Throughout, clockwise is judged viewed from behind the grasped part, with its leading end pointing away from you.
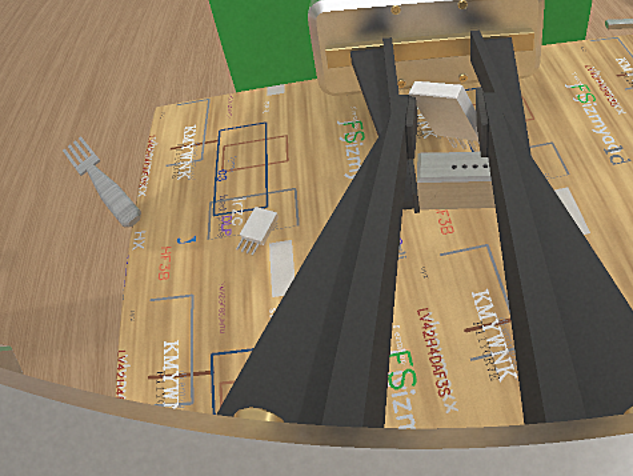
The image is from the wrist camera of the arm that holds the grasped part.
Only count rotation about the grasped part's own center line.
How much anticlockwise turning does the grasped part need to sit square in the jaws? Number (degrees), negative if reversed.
+23.6
